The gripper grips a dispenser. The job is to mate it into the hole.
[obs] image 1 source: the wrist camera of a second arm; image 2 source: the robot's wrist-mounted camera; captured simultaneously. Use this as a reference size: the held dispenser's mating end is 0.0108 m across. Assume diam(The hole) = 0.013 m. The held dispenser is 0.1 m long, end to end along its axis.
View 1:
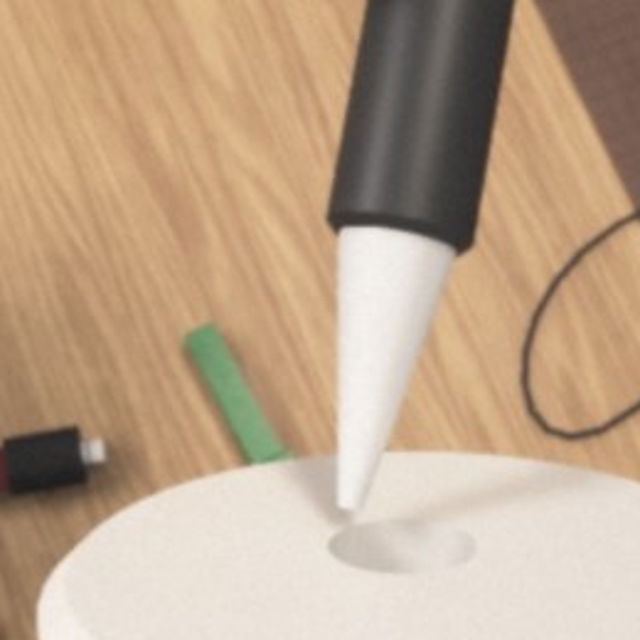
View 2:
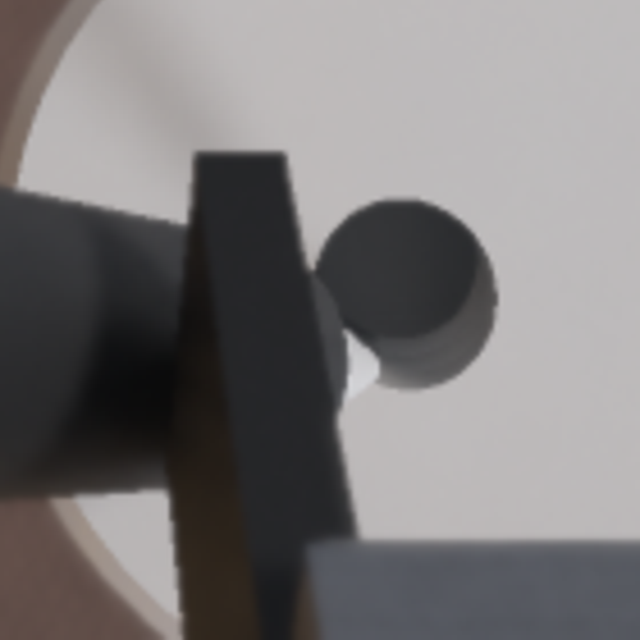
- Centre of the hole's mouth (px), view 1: (403, 544)
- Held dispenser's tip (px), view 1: (350, 508)
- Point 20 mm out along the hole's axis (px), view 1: (405, 314)
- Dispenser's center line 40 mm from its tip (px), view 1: (427, 76)
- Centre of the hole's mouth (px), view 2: (404, 293)
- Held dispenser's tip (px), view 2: (364, 367)
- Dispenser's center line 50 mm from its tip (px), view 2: (61, 345)
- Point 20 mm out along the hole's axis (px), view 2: (413, 335)
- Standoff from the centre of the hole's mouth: 0.2 cm
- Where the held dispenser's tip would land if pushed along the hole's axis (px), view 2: (364, 362)
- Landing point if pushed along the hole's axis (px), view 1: (350, 532)
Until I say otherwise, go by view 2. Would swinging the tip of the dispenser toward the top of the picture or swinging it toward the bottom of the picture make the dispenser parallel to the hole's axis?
Up
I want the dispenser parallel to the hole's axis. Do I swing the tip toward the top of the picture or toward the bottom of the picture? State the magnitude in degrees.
Up, 9.2°
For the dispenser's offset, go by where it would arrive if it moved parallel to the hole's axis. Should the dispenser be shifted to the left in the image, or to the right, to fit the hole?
It should be shifted to the right.
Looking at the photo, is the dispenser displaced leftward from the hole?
Yes
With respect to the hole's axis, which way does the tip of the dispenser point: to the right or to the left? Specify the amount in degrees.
Right, 17.5°
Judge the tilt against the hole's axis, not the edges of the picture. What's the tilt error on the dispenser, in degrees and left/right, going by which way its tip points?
17.5° right
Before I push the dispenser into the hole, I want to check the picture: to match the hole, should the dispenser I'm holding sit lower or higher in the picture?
higher
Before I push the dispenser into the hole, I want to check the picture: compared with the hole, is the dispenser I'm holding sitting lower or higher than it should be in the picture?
lower
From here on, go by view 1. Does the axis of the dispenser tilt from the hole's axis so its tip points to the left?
Yes
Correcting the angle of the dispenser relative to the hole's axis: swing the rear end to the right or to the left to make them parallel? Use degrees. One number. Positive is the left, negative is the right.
9.6
